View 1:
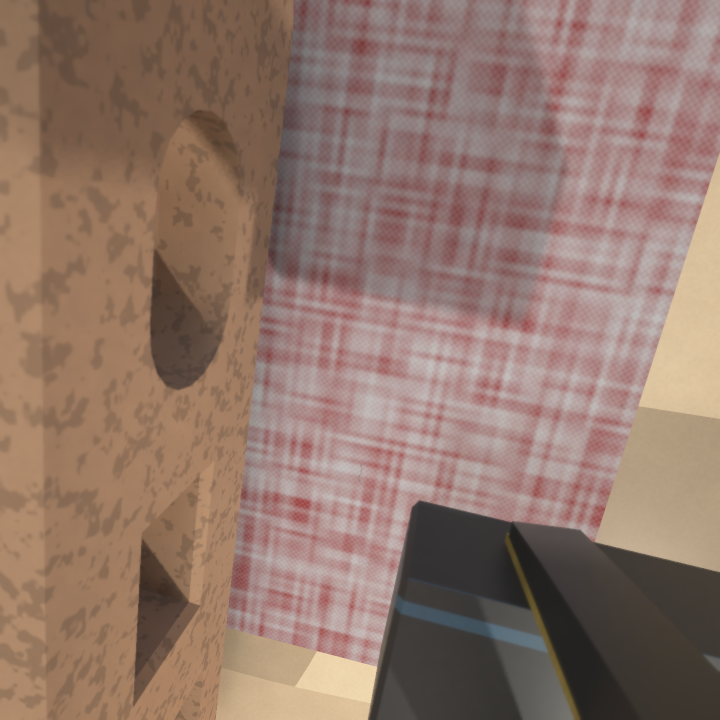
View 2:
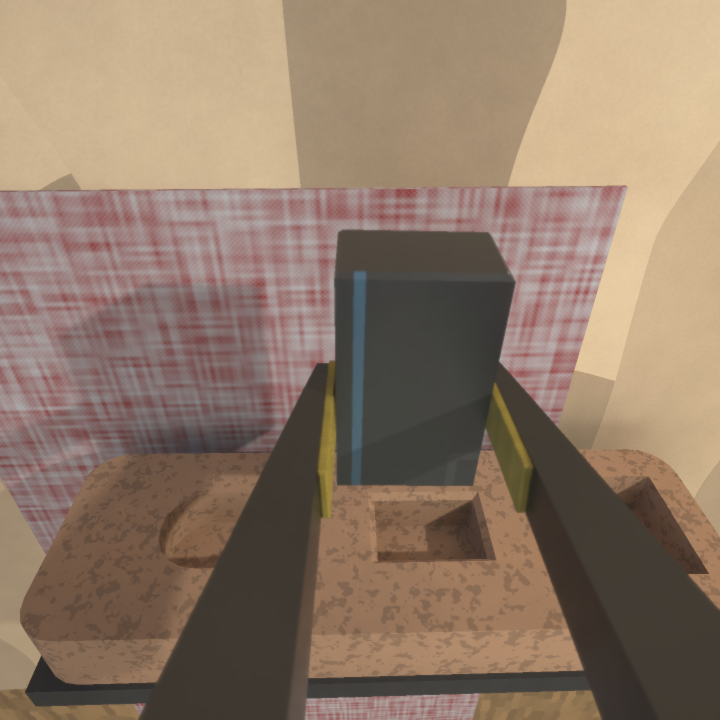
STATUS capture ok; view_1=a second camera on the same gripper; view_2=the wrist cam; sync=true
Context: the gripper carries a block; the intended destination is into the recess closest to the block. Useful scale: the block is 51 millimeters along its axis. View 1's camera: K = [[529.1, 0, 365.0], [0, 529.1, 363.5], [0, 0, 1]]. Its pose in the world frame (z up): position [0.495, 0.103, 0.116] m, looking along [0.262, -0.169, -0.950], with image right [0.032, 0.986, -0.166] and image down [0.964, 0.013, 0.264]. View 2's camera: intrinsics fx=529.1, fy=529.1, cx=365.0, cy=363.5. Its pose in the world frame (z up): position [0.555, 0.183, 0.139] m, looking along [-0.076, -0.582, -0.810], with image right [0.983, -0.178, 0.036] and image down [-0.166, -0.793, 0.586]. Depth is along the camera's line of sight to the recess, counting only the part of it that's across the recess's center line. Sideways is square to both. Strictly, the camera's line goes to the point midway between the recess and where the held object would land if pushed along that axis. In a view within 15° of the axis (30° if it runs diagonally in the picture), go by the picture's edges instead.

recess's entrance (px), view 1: (176, 575)
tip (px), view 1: (388, 619)
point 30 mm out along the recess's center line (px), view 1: (340, 620)
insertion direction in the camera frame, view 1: [-0.97, -0.21, 0.11]
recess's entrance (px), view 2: (428, 524)
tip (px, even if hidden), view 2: (401, 455)
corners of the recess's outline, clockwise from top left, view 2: (374, 497), (473, 495), (488, 554), (378, 556)
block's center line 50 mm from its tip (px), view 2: (419, 253)
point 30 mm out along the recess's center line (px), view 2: (439, 449)
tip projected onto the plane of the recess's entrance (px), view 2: (393, 553)
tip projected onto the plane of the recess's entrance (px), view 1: (150, 555)

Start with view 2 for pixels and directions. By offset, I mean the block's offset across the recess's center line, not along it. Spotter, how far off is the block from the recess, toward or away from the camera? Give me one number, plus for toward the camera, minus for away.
+11.4 mm

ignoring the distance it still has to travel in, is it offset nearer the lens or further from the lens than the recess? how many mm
nearer the lens, 11.4 mm

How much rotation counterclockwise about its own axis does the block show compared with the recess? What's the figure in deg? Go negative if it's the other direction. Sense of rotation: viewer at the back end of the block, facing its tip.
-1

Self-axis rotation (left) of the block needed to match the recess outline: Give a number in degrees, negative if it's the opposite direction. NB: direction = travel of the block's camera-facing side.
-1

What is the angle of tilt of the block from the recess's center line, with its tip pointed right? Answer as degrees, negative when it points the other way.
0
